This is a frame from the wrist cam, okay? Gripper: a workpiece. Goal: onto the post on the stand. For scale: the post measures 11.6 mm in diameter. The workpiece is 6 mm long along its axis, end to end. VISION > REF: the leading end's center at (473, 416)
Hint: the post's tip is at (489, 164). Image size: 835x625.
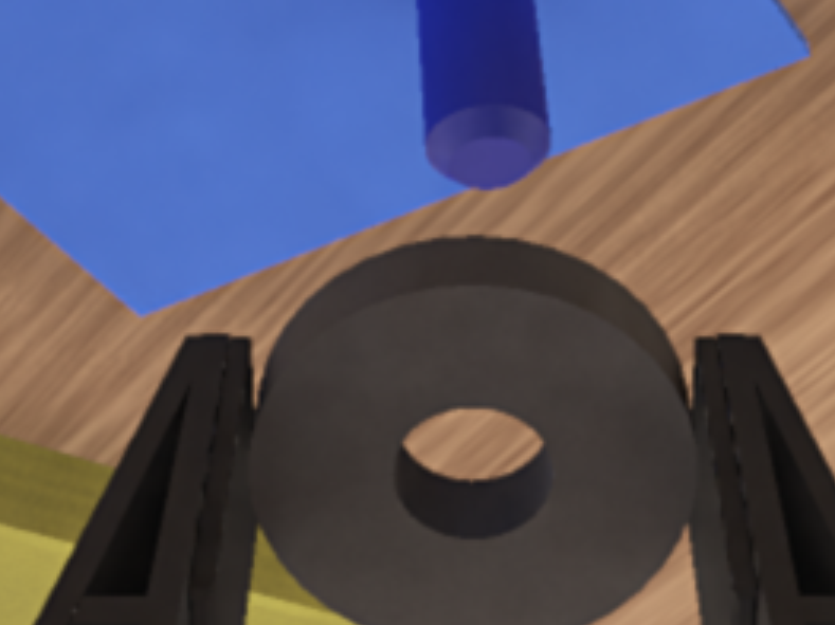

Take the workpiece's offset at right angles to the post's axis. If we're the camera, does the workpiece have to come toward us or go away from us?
away from us

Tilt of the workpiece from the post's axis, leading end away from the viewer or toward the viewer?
away

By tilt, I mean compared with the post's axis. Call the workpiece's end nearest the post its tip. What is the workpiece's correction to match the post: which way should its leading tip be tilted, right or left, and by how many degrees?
Left, 3 degrees

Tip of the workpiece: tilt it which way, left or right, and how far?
3° to the left

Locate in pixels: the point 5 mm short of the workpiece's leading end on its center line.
(473, 463)

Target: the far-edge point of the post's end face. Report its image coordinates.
(491, 189)

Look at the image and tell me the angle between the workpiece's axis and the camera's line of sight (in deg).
40°

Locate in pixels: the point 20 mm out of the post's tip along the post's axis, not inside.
(507, 365)

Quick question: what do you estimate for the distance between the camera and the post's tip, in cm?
19.6 cm

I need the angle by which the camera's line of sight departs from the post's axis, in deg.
53°

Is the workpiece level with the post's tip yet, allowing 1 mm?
no

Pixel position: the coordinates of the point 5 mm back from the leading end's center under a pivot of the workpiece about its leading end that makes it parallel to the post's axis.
(477, 478)

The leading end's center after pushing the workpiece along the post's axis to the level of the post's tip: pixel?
(451, 120)
